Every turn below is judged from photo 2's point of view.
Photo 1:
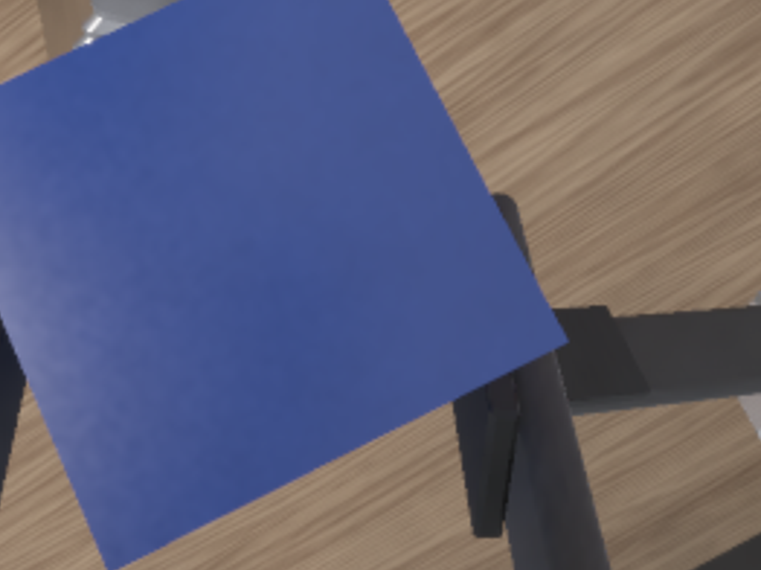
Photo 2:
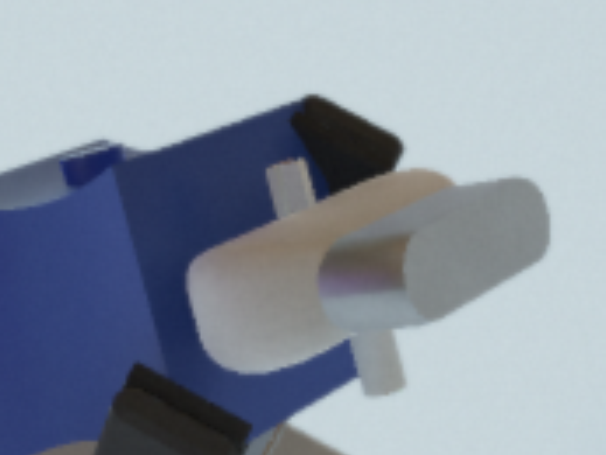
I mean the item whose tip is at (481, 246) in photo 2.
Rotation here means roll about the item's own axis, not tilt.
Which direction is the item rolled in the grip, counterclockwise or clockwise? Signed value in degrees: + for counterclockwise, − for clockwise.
-28
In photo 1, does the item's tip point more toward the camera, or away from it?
Away
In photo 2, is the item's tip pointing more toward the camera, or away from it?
Toward
